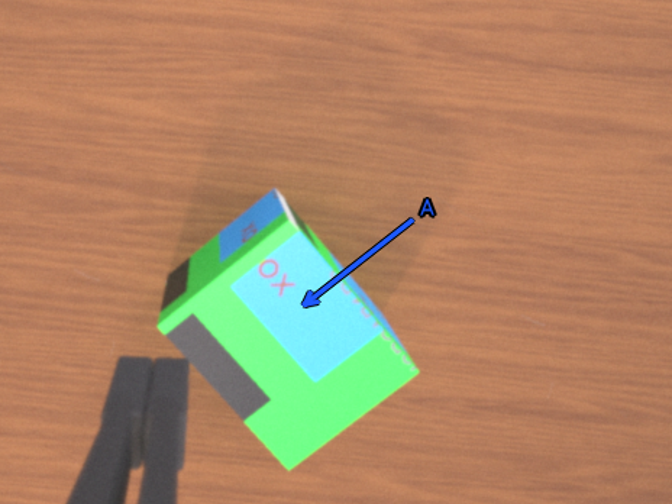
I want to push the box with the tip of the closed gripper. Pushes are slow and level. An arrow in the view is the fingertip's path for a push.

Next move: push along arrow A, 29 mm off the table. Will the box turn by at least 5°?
No.
